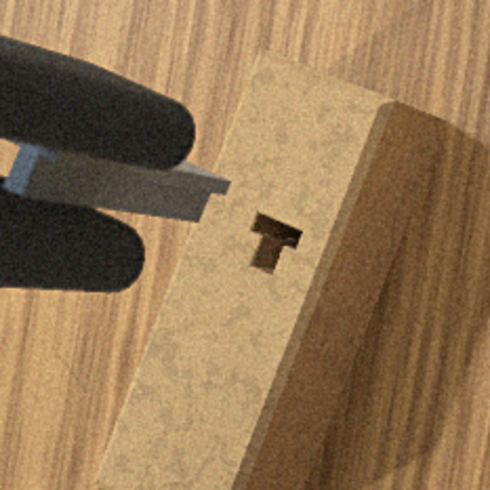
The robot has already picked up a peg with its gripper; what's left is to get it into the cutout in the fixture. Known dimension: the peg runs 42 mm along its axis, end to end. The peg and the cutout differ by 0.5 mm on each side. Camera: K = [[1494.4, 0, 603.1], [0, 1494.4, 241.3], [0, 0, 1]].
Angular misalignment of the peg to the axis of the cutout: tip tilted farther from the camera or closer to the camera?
farther
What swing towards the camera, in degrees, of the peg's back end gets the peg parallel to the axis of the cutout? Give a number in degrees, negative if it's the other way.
-2
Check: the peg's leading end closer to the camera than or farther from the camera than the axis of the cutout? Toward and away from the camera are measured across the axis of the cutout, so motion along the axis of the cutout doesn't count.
closer
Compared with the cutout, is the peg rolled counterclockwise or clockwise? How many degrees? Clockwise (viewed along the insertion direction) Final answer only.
2° clockwise
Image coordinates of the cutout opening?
[270, 246]
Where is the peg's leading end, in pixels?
[200, 195]
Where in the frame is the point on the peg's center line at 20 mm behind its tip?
[126, 181]
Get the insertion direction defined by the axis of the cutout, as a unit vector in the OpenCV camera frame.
[0.26, 0.07, 0.96]
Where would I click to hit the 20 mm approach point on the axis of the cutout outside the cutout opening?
[205, 237]
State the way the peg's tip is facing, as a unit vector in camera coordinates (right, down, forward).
[0.22, 0.06, 0.97]
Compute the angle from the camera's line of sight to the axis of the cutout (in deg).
28
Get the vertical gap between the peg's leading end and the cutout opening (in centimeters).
2.6
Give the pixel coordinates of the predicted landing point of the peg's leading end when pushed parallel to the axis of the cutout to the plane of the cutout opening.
[284, 210]
